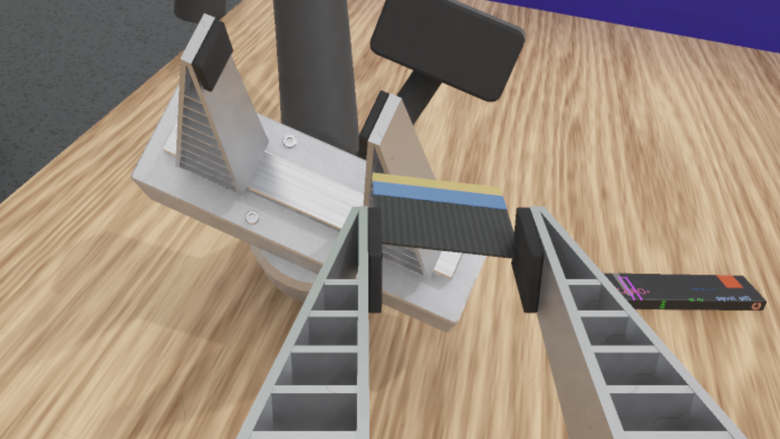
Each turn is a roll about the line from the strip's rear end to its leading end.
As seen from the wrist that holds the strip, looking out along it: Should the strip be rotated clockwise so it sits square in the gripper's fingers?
No

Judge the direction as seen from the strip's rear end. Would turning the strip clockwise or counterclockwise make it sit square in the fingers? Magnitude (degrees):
7° counterclockwise

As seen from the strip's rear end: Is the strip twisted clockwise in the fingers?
Yes

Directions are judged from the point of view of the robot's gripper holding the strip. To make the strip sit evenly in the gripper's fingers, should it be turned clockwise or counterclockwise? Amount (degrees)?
7° counterclockwise

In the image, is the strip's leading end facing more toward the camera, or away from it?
Away
